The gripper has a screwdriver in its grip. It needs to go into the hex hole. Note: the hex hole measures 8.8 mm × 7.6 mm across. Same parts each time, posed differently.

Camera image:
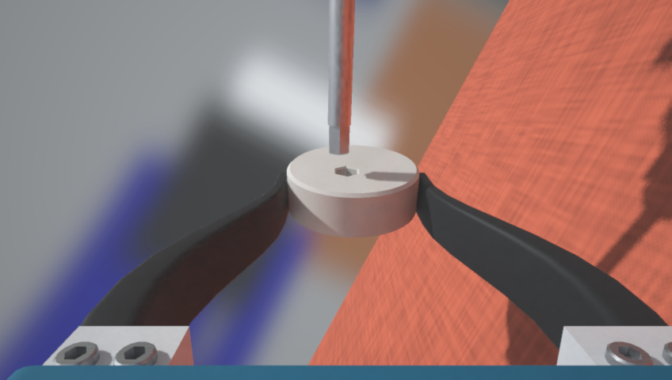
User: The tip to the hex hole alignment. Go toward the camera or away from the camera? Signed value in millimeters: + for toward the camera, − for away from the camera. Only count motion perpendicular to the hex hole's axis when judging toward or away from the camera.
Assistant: -2.9
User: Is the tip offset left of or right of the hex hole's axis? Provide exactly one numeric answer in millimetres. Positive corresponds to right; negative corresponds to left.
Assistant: -3.0
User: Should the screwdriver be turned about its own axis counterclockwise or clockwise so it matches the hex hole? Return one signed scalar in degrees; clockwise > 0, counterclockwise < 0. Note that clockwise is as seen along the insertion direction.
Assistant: 2
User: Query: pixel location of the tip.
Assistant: [338, 152]
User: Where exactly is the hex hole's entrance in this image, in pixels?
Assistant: [346, 171]
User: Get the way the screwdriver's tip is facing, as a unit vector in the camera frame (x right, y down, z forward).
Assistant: [-0.02, 0.93, 0.36]

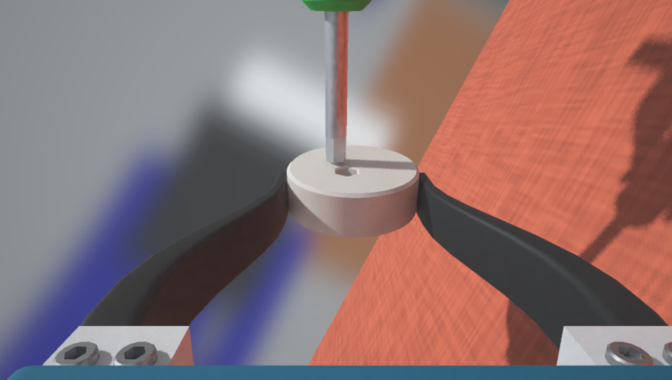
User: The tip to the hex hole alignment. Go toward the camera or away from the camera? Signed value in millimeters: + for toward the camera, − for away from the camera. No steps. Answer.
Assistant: 8.4
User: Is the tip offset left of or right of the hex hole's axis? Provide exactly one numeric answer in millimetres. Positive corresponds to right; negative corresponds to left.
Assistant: -4.1
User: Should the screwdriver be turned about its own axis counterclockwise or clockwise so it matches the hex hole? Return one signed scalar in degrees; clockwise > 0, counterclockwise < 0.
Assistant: -14
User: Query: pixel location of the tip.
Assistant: [335, 160]
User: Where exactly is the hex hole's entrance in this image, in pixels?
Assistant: [346, 171]
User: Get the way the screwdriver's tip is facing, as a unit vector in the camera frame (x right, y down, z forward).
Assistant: [0.00, 0.91, 0.41]

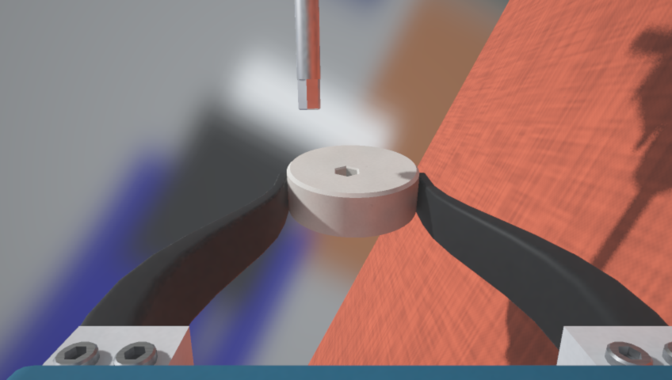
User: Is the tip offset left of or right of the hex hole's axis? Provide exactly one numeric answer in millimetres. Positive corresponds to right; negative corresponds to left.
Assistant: -12.9
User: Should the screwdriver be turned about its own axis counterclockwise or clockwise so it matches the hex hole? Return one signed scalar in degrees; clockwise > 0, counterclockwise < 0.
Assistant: -9
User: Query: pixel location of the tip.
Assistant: [309, 109]
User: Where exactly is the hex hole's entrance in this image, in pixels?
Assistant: [346, 171]
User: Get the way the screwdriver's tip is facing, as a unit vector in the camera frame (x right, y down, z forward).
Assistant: [0.01, 0.98, 0.20]
